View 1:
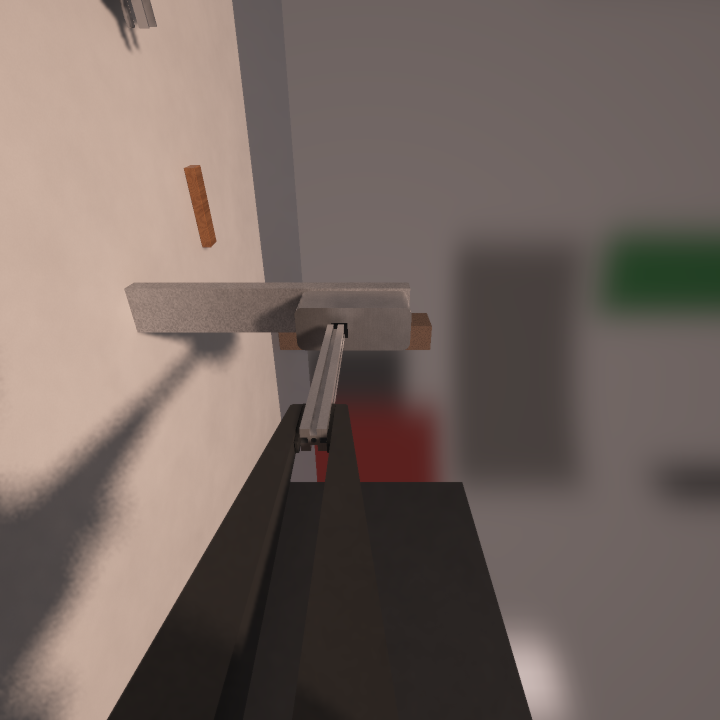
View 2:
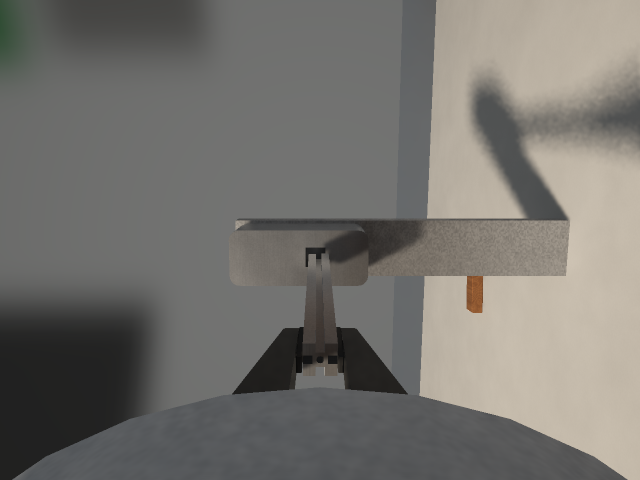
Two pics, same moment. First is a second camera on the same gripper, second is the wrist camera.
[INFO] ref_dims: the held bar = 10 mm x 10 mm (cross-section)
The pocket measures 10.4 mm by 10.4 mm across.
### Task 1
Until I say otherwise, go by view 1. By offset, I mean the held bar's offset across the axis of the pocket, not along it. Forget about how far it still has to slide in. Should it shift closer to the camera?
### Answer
No
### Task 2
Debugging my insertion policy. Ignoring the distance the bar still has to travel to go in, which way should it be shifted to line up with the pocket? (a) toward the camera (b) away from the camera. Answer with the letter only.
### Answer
b
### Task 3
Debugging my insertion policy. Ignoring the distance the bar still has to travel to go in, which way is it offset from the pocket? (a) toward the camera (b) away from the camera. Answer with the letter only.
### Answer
a
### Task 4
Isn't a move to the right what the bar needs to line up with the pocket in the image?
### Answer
Yes
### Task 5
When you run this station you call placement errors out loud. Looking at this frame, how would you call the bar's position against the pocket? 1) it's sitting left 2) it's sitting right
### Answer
1
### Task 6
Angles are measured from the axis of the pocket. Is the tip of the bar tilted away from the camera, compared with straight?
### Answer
Yes
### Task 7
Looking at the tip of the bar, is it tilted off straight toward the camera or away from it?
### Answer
Away
